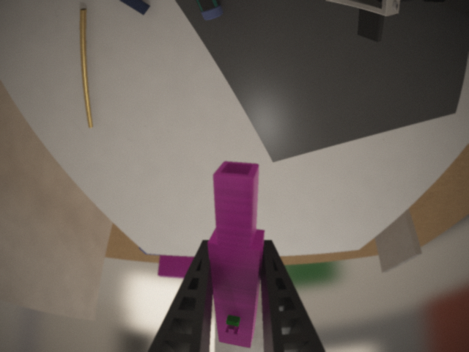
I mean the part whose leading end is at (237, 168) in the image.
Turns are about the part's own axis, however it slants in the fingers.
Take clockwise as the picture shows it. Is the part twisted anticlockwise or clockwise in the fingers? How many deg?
Clockwise, 13°
